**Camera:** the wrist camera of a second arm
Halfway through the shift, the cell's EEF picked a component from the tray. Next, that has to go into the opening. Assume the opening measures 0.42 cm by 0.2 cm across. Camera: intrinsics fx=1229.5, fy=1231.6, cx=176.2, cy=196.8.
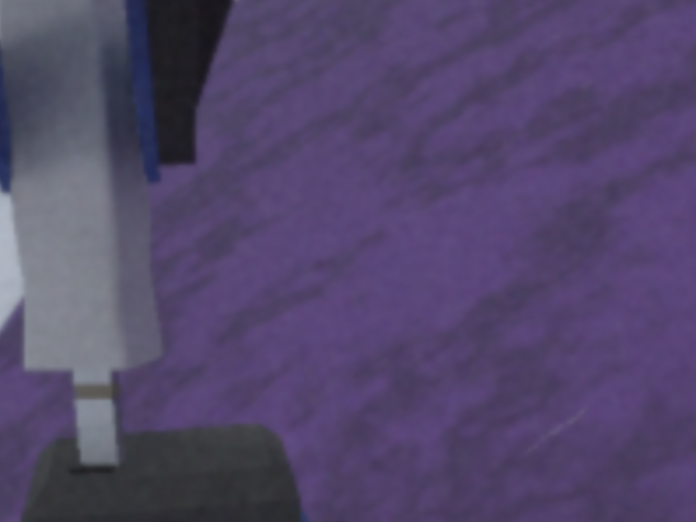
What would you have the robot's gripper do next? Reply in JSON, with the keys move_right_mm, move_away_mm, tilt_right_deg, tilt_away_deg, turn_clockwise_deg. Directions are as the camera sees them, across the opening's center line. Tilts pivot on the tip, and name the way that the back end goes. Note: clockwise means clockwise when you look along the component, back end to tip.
{"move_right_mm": -1.1, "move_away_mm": -0.8, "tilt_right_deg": 0, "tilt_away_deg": -5, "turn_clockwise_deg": -27}

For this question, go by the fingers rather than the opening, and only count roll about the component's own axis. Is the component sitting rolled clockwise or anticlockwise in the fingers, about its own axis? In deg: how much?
Unclear from this view: probably between 34.0° clockwise and 4.0° anticlockwise. A closer look or another angle would help.

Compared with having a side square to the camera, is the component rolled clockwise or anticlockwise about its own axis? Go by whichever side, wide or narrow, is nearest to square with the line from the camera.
Clockwise

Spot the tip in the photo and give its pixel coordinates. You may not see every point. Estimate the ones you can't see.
(103, 462)

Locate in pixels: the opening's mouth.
(91, 469)

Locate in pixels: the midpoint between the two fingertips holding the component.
(78, 138)

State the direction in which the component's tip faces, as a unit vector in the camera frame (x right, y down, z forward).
[0.08, 1.00, 0.03]

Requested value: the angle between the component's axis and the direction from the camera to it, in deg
76.5°

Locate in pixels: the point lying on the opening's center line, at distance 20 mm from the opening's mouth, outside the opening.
(72, 241)

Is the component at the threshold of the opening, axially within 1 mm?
Yes

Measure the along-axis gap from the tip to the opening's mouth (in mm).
0 mm

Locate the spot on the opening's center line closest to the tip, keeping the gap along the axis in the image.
(91, 466)

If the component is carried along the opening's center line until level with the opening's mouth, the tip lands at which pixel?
(103, 465)

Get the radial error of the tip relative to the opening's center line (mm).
1 mm
